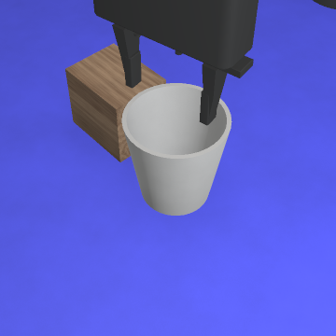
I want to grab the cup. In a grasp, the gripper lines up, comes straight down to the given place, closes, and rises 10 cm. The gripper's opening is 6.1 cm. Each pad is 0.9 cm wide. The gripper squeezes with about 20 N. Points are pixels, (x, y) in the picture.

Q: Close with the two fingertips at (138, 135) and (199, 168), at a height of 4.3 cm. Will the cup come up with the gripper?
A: No
